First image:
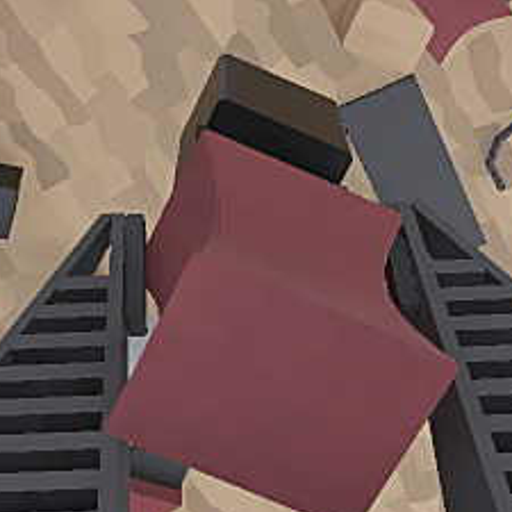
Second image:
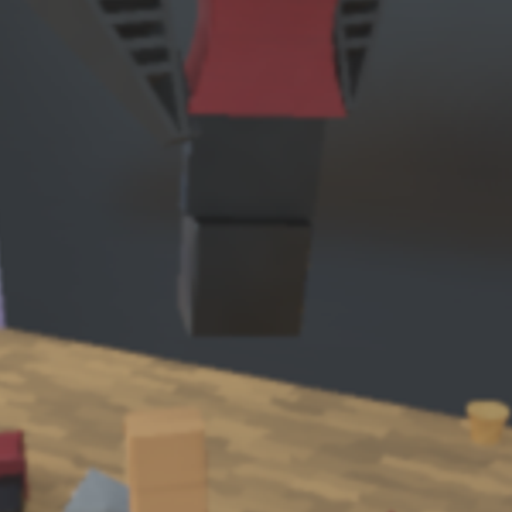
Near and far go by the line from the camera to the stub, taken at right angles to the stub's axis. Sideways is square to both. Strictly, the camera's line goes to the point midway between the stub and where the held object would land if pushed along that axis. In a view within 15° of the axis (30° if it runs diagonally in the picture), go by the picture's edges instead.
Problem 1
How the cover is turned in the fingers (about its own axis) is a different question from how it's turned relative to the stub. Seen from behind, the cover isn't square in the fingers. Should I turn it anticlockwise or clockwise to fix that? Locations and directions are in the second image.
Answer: anticlockwise
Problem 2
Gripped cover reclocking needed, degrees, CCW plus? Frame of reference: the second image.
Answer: +26°
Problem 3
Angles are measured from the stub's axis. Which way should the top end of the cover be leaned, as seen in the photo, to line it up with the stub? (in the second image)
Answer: Left
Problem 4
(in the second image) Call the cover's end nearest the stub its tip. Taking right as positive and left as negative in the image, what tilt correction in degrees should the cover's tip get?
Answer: 5°
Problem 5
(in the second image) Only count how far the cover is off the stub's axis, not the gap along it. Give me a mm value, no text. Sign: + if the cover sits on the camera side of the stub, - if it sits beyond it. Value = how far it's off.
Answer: -21
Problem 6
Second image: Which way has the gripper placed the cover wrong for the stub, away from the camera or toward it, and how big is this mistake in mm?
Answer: Away from the camera, 21 mm.
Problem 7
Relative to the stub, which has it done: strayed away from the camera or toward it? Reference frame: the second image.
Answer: away
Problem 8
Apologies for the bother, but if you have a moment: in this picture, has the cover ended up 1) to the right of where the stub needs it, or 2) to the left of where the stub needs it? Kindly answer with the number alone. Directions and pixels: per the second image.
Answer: 1
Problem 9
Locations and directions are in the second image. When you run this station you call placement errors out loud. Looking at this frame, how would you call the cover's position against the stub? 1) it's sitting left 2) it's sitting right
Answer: 2
